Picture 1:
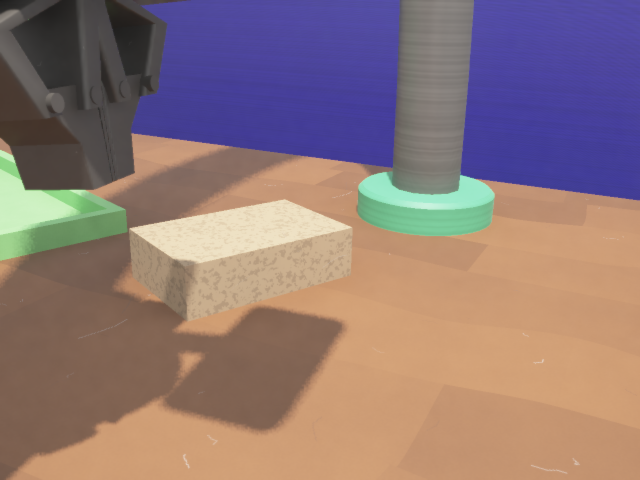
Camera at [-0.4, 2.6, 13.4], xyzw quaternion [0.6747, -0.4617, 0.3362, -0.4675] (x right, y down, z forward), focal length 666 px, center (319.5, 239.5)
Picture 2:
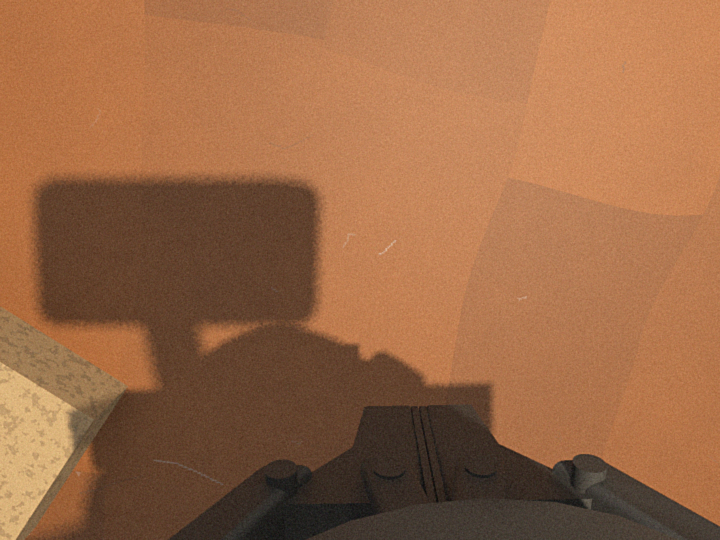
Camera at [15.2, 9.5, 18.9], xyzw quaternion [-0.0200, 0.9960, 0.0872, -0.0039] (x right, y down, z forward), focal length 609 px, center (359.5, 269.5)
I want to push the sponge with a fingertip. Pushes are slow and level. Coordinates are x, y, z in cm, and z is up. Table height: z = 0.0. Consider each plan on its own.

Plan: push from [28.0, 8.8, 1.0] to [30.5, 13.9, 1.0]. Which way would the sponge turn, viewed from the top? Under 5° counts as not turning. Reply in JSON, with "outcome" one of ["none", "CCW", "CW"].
{"outcome": "CCW"}

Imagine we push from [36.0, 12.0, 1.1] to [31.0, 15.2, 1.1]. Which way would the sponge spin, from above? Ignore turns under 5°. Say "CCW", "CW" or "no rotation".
no rotation

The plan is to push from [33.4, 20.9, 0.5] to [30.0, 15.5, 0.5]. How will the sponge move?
It slides, and turns clockwise by about 40° (seen from above).

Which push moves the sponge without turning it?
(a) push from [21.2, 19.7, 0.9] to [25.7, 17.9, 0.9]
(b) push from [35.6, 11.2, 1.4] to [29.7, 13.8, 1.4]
(a)
